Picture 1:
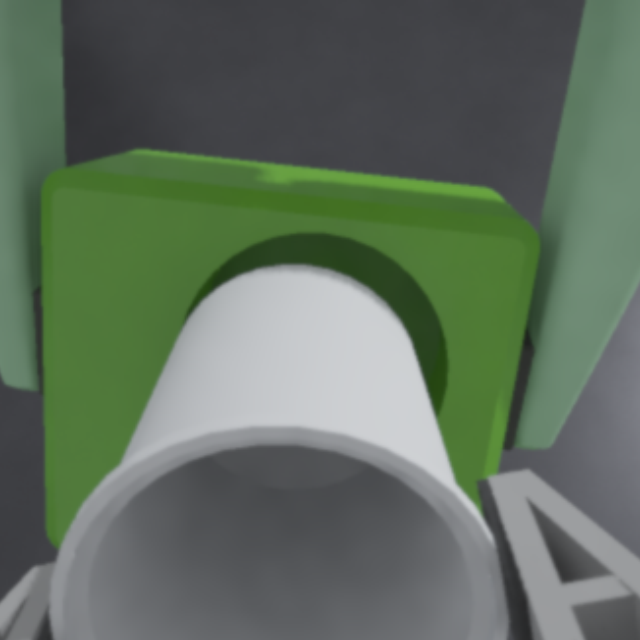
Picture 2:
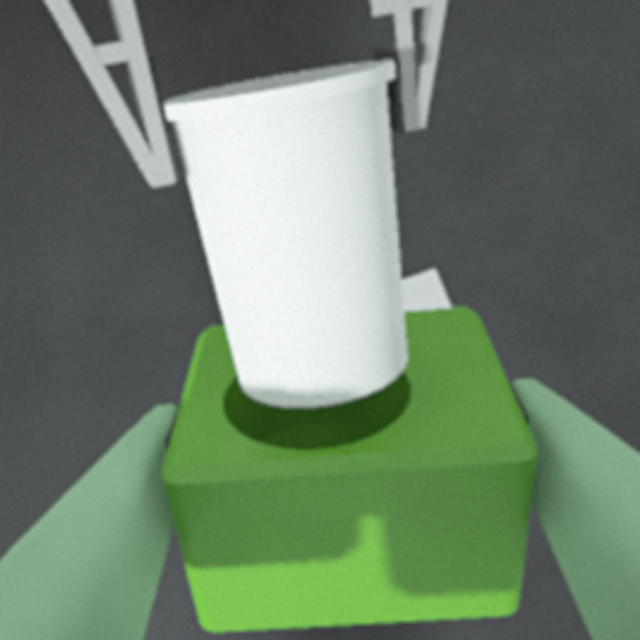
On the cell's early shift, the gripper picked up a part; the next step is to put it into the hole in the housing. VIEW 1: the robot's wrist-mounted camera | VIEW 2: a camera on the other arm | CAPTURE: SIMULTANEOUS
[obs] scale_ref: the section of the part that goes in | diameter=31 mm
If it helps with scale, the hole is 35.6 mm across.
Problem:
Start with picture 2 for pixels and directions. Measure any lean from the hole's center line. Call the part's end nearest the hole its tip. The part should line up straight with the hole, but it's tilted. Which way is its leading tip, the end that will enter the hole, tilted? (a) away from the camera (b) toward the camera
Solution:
b

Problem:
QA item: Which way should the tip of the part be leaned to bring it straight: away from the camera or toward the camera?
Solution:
The tip should be leaned 5.9° away from the camera.

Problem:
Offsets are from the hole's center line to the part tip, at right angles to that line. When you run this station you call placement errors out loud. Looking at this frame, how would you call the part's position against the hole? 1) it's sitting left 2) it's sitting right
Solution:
2

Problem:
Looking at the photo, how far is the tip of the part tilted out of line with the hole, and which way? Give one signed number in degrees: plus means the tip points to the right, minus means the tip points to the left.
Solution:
4.1°

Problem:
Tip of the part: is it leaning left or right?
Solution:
Right.
